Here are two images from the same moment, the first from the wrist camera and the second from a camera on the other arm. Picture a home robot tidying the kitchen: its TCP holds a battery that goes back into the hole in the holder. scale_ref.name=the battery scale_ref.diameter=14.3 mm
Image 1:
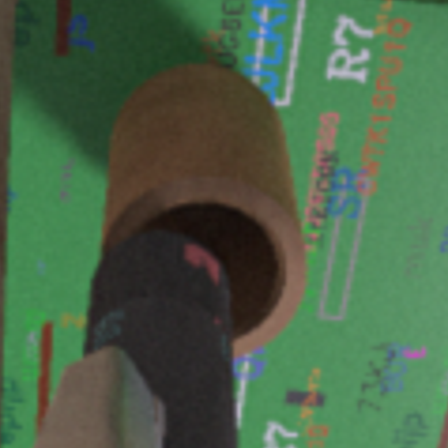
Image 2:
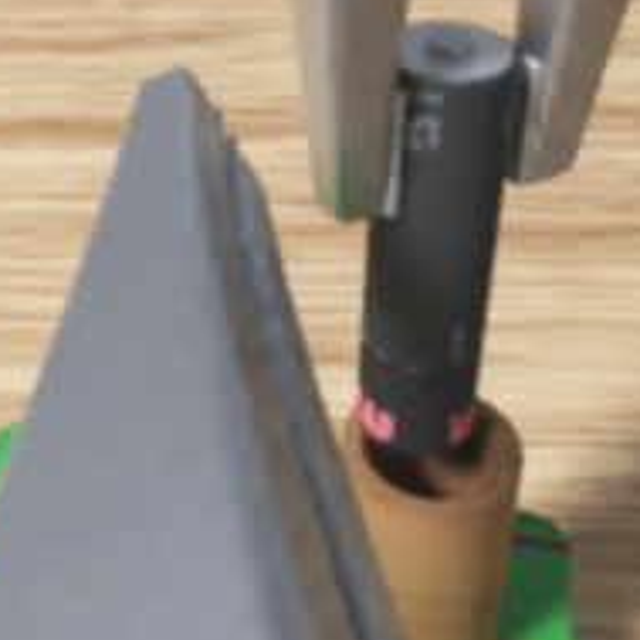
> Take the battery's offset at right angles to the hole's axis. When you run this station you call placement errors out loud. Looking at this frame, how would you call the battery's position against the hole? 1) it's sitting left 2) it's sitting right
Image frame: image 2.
1

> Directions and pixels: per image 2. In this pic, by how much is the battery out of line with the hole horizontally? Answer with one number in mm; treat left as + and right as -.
+2.5 mm

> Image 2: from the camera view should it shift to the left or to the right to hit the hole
to the right

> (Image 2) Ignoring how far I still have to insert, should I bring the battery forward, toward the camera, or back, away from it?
I should bring it forward.

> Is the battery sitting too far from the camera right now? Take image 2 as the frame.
Yes
